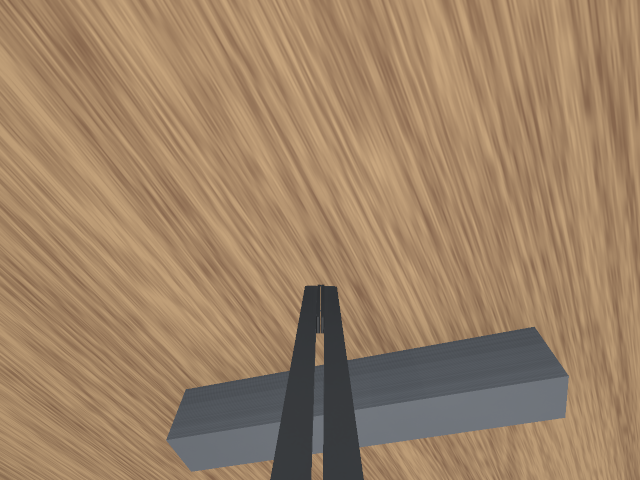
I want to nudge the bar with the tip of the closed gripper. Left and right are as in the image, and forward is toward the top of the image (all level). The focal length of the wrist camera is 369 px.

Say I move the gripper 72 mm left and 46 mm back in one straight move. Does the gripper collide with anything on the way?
No.
